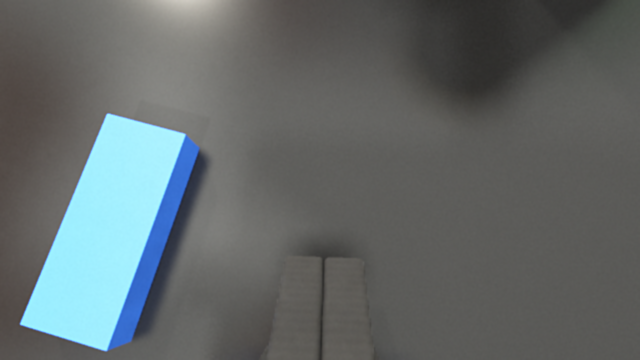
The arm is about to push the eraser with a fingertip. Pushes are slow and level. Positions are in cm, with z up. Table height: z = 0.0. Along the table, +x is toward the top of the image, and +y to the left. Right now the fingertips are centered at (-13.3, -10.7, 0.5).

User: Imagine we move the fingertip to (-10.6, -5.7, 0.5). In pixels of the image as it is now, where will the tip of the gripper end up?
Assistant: (138, 181)

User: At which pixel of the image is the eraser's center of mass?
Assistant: (119, 227)

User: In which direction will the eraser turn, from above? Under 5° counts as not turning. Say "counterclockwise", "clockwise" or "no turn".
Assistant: counterclockwise

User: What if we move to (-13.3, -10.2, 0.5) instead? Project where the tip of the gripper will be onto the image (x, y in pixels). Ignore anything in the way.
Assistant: (304, 282)
